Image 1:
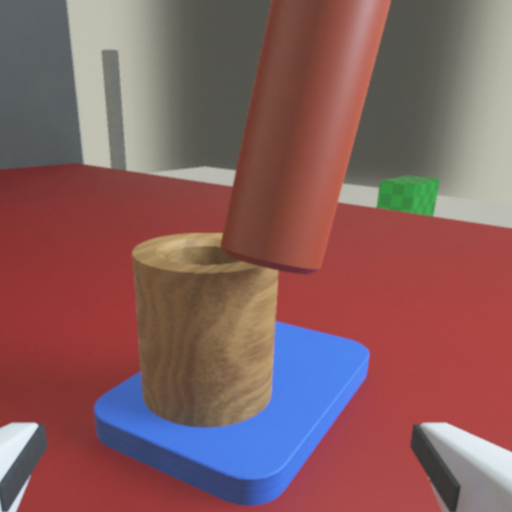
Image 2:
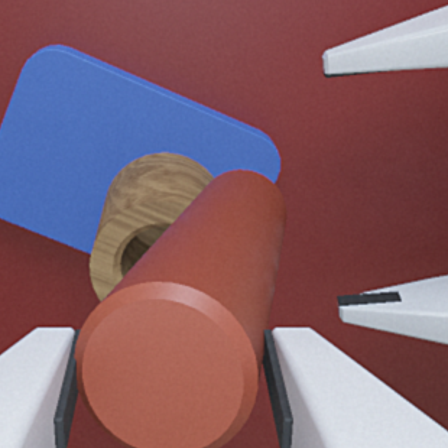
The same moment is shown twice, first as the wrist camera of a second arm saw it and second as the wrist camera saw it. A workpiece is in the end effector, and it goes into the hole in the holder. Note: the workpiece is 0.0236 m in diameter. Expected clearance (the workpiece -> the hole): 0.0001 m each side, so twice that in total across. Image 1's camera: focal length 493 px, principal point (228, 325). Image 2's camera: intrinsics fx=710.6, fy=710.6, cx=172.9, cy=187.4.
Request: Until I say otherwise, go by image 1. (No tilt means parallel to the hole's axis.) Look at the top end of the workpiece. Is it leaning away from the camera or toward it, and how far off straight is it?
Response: Away from the camera, 10 degrees
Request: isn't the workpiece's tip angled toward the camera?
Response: yes
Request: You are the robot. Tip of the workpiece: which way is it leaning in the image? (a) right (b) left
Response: b
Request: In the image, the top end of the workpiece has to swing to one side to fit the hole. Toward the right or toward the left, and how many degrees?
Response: Toward the left, 11°
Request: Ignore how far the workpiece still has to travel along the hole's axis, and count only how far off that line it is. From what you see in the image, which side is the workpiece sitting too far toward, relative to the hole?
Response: The right
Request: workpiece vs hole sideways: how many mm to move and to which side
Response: 15.8 mm, left
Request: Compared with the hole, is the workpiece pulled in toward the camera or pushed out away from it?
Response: Pulled in
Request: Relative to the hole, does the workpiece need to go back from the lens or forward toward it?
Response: Back from the lens, 23.3 mm.
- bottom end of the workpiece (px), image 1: (268, 263)
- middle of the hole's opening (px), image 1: (206, 250)
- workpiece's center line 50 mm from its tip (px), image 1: (324, 26)
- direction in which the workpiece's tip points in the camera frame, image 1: [-0.21, 0.95, 0.25]
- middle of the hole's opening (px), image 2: (162, 269)
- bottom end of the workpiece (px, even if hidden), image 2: (242, 212)
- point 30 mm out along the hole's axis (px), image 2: (160, 325)
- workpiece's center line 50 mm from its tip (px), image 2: (217, 262)
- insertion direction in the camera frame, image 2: [0.00, -0.34, 0.94]
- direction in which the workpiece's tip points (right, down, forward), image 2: [0.19, -0.16, 0.97]
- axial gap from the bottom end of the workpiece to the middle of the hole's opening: 3.6 mm
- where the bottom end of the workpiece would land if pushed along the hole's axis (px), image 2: (240, 207)
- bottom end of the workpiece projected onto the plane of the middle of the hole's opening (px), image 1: (267, 278)
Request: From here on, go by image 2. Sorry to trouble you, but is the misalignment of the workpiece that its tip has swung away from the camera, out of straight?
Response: Yes
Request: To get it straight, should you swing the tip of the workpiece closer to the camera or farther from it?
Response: closer
